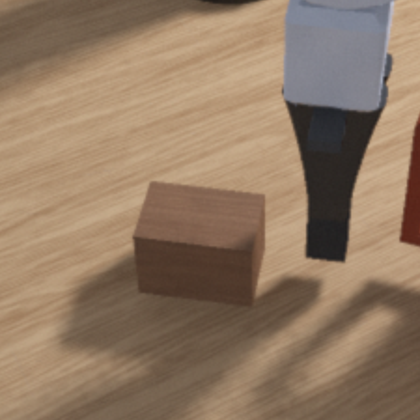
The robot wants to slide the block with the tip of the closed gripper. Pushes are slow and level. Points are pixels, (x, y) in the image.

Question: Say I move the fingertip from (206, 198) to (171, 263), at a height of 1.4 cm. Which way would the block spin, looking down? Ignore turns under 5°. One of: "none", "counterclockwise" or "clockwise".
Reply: counterclockwise
